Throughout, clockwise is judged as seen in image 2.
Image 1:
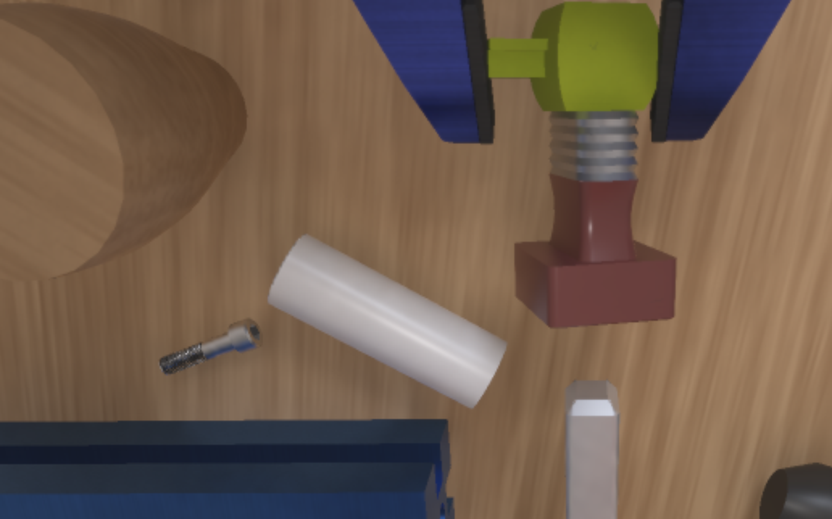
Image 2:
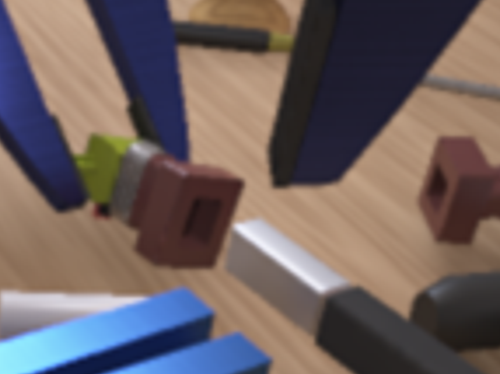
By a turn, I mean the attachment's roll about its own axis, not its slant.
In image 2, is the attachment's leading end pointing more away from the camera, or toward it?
toward
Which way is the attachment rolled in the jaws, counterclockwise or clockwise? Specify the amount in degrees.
17 deg clockwise
